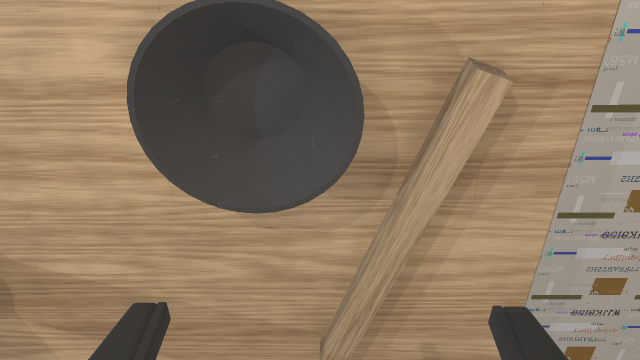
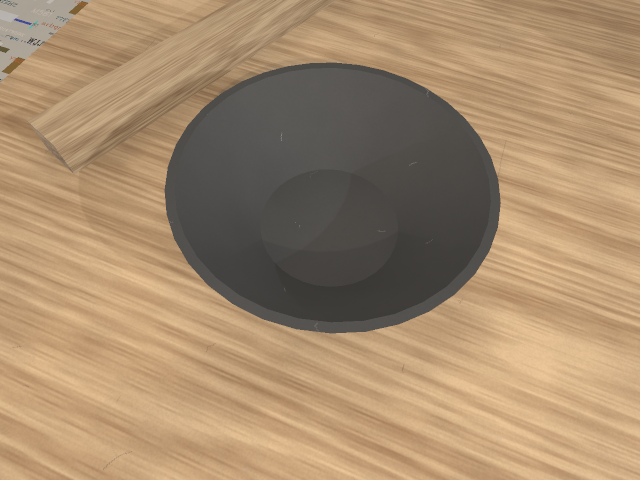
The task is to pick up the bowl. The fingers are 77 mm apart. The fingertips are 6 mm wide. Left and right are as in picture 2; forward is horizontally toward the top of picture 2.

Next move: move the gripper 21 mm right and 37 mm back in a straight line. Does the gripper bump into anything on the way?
No
